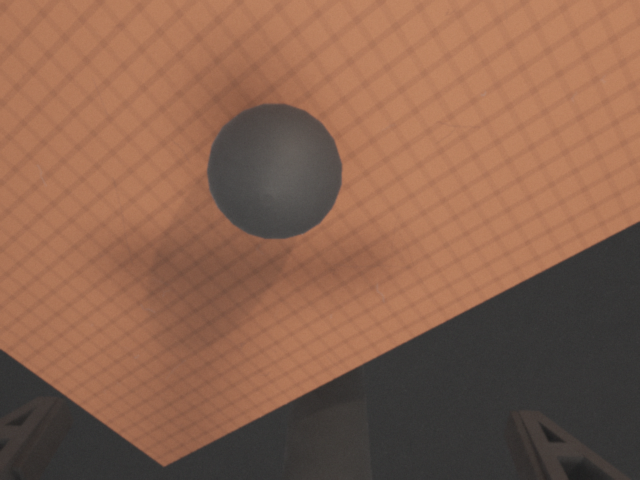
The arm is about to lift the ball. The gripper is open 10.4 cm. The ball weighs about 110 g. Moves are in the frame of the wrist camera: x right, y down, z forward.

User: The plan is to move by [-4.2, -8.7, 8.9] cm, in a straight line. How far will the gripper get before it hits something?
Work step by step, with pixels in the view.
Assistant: Path of the gripper's tip: [285, 415] to [204, 136]
Height above the table: 18.8 cm to 6.9 cm
Nothing is in the way.
Answer: All the way

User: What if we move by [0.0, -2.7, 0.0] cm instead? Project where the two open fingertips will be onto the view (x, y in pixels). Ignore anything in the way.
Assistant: [70, 299] and [505, 309]

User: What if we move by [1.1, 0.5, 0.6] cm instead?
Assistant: [127, 420] and [541, 433]
